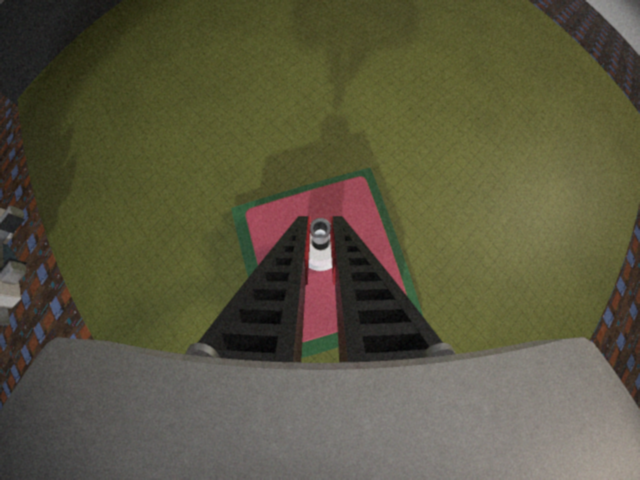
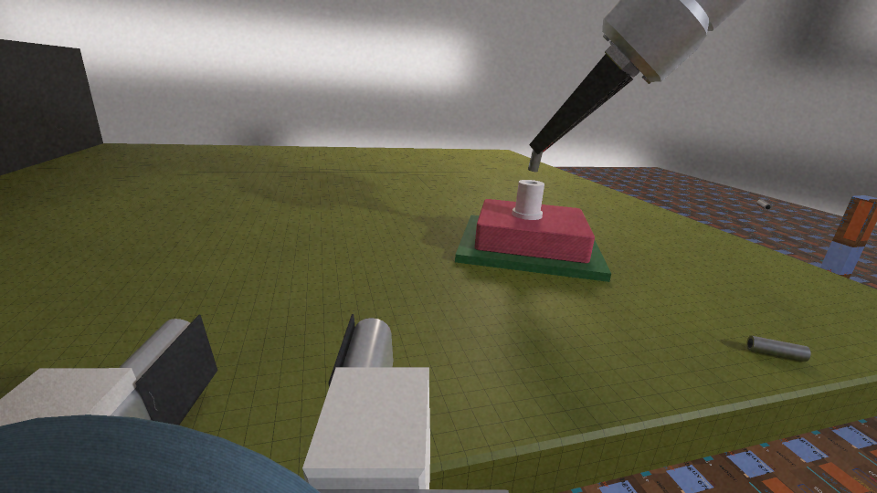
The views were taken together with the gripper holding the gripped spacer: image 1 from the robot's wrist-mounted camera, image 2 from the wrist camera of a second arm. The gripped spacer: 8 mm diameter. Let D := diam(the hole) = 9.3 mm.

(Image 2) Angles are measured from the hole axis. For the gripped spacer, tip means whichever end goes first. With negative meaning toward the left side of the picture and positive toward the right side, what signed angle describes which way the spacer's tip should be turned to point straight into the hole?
+6°
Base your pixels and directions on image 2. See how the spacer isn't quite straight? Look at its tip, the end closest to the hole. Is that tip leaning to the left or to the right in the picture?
Left
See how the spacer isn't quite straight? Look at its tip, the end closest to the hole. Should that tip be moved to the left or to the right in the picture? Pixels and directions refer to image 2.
Right
